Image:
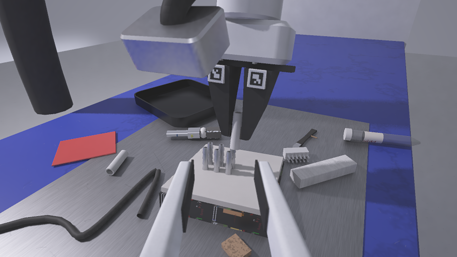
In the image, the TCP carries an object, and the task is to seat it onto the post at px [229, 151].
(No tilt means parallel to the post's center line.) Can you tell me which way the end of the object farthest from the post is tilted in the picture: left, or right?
Right

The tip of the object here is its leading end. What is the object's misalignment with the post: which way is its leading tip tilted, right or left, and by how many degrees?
Left, 3 degrees

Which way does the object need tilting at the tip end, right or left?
Right

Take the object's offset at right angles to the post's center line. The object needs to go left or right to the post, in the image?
Left

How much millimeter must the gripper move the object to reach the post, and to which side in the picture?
6.0 mm to the left

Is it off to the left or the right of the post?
right
